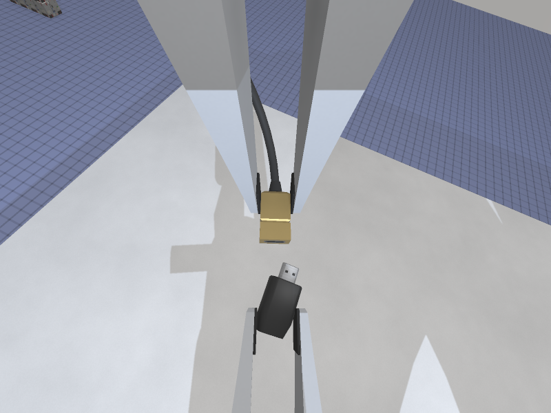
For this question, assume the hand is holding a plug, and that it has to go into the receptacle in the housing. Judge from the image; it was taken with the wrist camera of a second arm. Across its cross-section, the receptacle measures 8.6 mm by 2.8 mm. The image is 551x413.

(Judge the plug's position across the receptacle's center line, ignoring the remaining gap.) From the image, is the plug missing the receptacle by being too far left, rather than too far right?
No
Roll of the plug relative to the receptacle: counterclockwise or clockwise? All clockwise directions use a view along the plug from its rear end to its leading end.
clockwise
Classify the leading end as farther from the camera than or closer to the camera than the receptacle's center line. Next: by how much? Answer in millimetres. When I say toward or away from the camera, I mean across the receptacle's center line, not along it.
farther, 1 mm
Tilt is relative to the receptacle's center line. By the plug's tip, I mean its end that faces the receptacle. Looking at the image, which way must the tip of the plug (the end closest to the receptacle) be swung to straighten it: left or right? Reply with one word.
left
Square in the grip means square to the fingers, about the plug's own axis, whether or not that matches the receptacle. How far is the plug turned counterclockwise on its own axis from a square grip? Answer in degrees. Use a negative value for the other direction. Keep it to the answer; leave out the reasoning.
-20
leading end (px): (291, 265)
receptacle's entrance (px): (274, 241)
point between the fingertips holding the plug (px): (276, 308)
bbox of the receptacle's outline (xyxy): [265, 240, 284, 242]
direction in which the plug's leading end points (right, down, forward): [0.33, -0.89, 0.33]
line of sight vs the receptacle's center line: 77°
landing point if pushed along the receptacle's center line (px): (290, 242)
